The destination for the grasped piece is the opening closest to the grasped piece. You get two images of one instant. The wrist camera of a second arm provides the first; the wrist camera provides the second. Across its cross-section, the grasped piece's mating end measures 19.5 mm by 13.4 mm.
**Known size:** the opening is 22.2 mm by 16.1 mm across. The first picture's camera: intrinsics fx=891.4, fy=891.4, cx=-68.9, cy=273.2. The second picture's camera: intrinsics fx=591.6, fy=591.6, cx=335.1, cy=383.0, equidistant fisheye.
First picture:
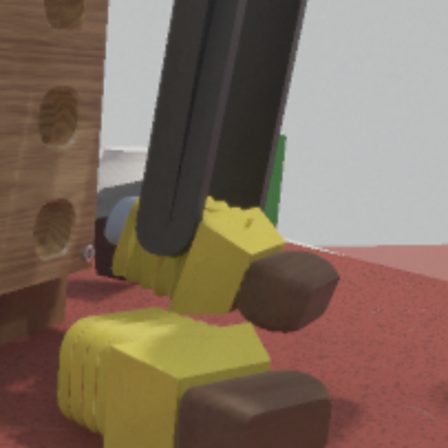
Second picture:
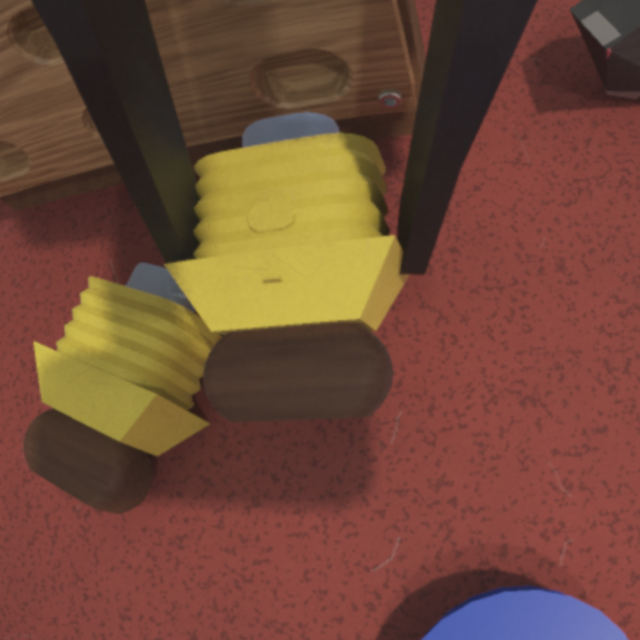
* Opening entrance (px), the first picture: (55, 229)
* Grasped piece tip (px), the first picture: (122, 218)
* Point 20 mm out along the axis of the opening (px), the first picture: (115, 237)
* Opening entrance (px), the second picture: (300, 79)
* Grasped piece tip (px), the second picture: (290, 129)
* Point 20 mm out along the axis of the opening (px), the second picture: (294, 143)
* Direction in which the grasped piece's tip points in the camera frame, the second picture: [-0.04, -1.00, 0.05]
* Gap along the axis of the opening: 21.1 mm
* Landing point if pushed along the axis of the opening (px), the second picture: (297, 61)
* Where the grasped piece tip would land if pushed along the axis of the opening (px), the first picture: (58, 210)
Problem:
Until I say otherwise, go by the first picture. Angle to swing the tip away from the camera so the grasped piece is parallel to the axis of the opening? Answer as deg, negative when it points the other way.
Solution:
3
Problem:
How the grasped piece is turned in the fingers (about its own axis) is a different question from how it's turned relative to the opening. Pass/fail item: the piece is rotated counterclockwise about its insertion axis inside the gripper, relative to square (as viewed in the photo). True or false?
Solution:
True
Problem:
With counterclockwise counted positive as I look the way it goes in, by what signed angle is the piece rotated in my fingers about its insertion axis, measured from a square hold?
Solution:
14°
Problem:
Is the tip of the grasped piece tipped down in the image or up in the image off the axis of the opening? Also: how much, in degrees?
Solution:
Up, 15°
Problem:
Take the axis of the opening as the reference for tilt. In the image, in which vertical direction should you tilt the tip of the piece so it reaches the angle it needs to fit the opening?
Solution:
Down
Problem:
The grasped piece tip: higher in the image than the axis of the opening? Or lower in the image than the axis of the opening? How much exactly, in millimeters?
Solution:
Higher, 5.7 mm
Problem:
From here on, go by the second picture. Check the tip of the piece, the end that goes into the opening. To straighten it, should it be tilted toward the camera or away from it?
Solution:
Away from it
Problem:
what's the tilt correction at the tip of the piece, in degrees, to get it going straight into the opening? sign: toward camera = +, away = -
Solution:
-14°
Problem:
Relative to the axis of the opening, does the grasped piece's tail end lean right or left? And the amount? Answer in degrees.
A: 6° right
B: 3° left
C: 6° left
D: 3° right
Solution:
A
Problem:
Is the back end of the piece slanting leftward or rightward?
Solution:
It slants rightward.
